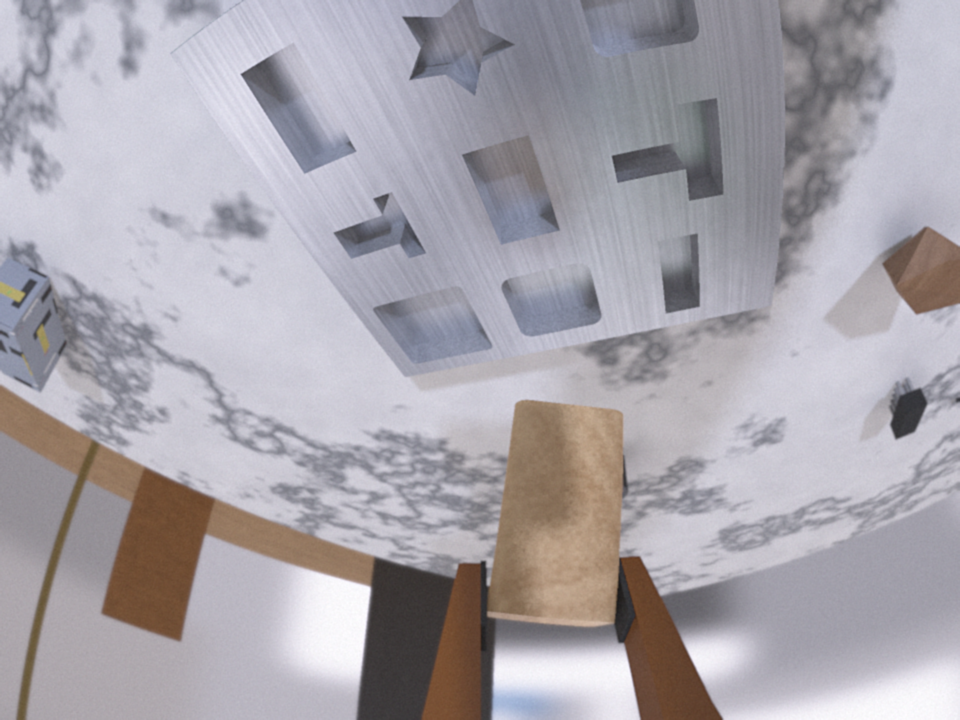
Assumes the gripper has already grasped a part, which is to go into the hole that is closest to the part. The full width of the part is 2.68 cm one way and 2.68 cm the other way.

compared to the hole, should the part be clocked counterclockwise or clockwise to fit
counterclockwise
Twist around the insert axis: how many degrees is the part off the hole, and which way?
20°, clockwise
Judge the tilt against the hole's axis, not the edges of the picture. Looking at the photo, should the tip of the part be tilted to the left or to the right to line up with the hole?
To the left.
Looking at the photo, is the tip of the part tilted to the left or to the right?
To the right.
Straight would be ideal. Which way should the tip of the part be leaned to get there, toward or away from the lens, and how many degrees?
Away from the lens, 4°
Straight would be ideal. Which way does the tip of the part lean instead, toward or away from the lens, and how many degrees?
Toward the lens, 4°
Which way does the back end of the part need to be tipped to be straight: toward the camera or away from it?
The back end needs to be tipped toward the camera.
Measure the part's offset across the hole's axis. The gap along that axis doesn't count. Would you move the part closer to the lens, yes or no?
Yes
